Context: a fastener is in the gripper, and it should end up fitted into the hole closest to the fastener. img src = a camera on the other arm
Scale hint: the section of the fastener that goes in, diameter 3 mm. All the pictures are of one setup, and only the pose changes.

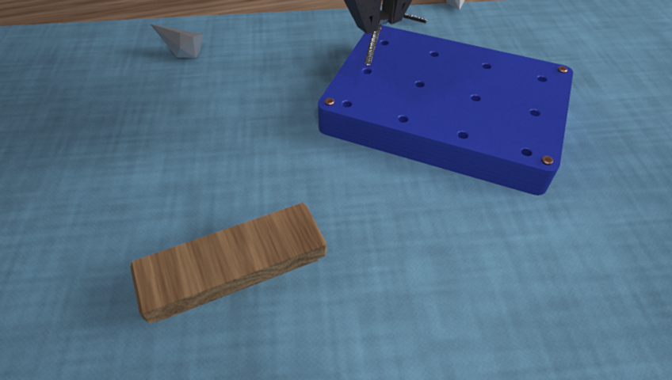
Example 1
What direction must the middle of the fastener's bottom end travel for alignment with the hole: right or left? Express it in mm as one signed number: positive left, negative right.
8.6
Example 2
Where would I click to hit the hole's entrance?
(346, 103)
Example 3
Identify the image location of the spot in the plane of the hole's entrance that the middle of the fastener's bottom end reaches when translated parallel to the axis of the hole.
(364, 108)
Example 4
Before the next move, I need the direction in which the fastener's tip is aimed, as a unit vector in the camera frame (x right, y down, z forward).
[-0.16, 0.62, 0.77]

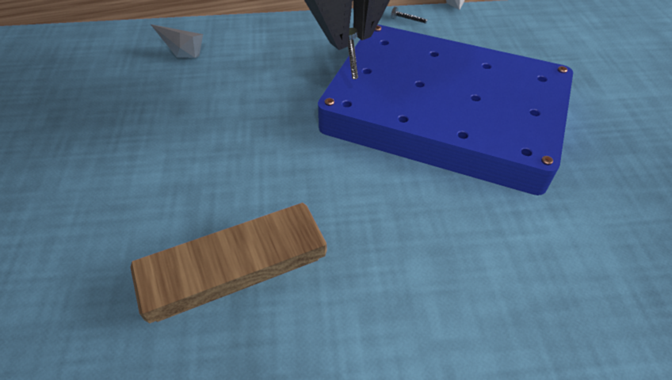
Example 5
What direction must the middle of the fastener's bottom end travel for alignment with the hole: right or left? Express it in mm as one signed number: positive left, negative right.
3.5
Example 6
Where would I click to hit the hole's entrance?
(346, 103)
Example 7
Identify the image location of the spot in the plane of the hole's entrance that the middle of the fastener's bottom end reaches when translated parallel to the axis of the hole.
(354, 98)
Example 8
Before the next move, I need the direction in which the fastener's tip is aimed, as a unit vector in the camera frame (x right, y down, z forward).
[0.14, 0.70, 0.70]

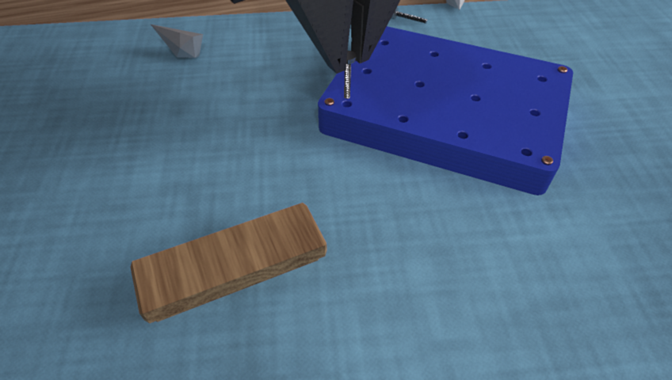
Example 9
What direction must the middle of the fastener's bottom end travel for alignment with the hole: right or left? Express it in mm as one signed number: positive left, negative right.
0.0
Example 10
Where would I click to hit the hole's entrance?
(346, 103)
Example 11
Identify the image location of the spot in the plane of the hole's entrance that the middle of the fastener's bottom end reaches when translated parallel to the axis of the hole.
(346, 103)
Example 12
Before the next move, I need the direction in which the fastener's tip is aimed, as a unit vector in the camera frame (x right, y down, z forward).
[0.00, 0.64, 0.77]

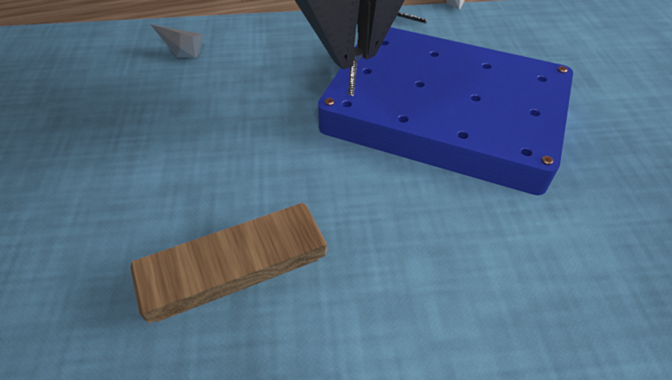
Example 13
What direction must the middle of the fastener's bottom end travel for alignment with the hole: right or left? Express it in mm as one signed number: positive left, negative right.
1.8
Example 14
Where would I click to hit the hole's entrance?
(346, 103)
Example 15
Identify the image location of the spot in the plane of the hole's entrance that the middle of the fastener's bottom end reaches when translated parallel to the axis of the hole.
(350, 103)
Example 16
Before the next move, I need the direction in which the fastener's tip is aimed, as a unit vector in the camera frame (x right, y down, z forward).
[-0.05, 0.65, 0.76]

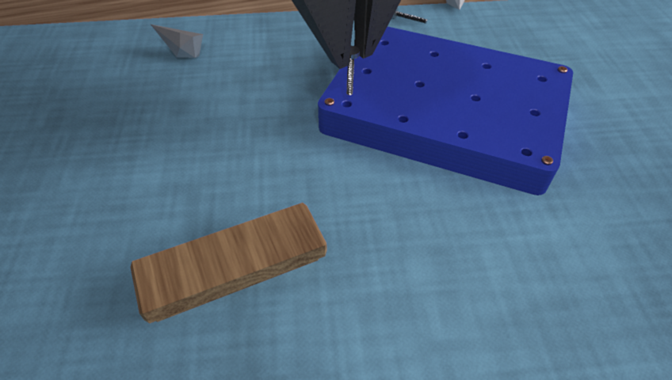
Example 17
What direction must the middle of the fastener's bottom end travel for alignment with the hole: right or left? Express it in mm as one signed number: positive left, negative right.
1.2
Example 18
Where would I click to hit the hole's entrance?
(346, 103)
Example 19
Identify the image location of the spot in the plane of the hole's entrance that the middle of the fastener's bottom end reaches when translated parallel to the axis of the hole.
(349, 105)
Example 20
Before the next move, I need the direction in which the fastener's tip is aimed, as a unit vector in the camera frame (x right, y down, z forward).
[-0.01, 0.65, 0.76]

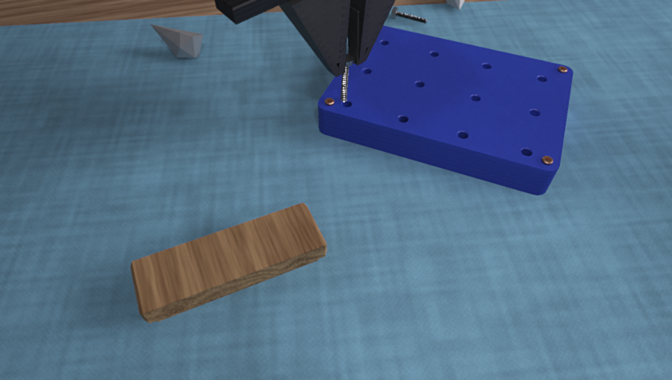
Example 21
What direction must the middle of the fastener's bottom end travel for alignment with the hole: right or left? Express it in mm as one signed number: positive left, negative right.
-1.6
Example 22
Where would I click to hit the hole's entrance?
(346, 103)
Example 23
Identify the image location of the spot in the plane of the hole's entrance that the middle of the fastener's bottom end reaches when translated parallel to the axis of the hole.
(343, 100)
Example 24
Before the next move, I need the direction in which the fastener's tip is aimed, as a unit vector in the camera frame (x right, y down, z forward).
[-0.04, 0.68, 0.73]

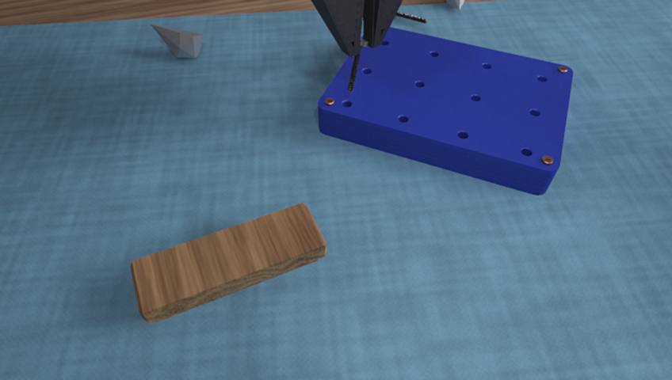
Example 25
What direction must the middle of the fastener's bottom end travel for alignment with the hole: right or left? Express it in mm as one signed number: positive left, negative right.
1.4
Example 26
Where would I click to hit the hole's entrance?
(346, 103)
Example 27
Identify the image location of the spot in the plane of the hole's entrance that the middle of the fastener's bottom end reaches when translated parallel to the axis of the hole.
(349, 105)
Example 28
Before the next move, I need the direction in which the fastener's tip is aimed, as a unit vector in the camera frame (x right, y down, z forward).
[-0.19, 0.90, 0.40]
